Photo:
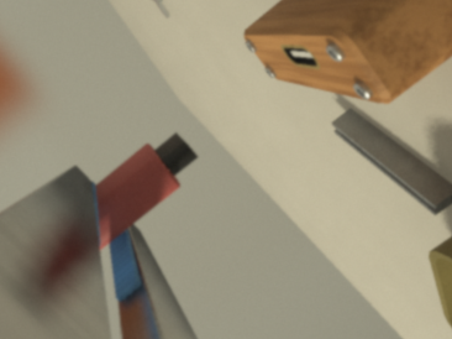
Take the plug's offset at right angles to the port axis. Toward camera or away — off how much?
3.6 mm toward the camera.
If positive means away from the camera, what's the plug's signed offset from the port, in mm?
-3.6 mm
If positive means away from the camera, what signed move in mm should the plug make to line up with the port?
+3.6 mm
